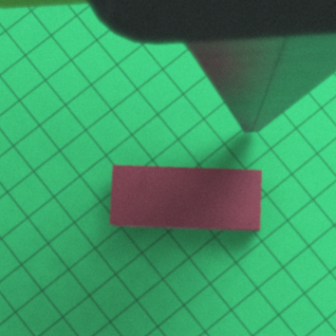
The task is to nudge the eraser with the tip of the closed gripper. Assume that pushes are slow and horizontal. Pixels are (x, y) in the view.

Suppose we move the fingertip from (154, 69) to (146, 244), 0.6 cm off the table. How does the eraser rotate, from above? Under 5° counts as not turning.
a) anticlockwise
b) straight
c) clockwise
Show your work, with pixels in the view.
In the view, it goes mostly down.
The center of mass is at (187, 199).
The push's line passes left of the center of mass.
Pushing down, left of the center of mass, turns it counterclockwise.
Answer: a
